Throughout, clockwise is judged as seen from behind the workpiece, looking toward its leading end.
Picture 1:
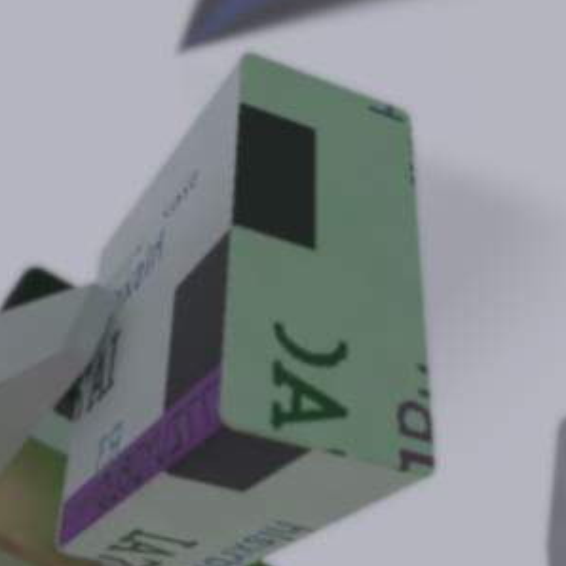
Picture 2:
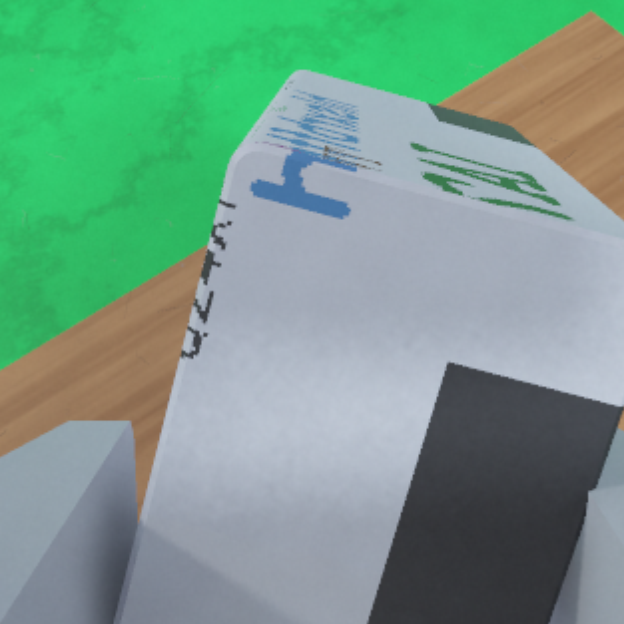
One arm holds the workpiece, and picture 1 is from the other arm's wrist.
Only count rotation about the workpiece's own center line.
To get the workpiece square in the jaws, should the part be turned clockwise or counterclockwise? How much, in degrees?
15° counterclockwise
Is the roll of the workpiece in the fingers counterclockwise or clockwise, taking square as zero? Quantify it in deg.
15° clockwise
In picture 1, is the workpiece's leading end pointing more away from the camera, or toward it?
toward
